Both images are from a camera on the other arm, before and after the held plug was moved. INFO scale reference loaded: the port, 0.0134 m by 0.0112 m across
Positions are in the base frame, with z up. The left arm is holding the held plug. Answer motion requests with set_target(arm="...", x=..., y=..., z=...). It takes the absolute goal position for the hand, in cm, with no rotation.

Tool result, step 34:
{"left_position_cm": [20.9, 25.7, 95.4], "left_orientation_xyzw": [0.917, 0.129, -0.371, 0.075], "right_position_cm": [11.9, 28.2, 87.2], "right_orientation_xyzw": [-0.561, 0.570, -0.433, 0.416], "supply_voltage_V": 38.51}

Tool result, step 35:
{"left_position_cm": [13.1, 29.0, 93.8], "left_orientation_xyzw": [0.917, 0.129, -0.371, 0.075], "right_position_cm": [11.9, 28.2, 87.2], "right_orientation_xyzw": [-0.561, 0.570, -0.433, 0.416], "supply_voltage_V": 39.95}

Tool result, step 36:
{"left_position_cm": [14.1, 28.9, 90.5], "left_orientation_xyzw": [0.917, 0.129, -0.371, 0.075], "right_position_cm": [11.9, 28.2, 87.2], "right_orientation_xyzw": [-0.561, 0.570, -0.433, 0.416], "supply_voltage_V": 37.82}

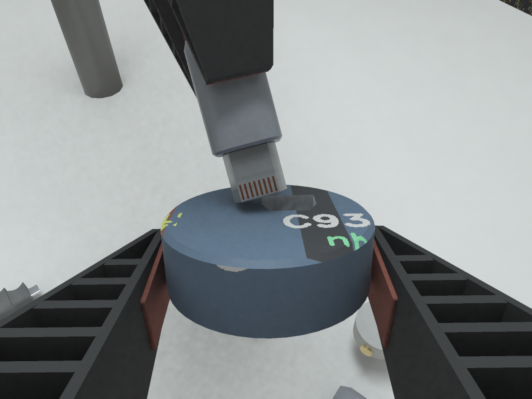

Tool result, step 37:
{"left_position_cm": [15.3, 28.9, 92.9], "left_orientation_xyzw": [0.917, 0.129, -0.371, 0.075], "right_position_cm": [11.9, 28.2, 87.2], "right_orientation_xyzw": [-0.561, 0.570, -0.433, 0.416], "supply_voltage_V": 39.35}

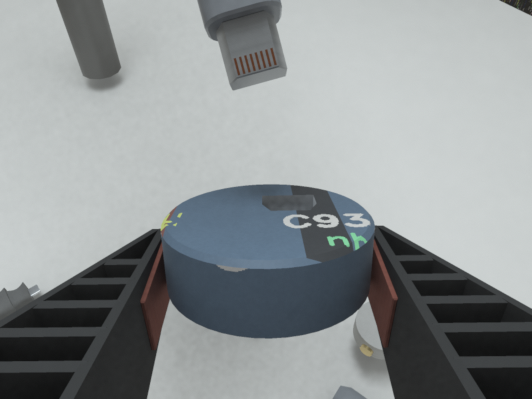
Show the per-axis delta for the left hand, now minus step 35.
[2.2, -0.1, -0.9]

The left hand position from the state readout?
[15.3, 28.9, 92.9]

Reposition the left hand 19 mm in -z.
set_target(arm="left", x=15.3, y=28.9, z=91.0)
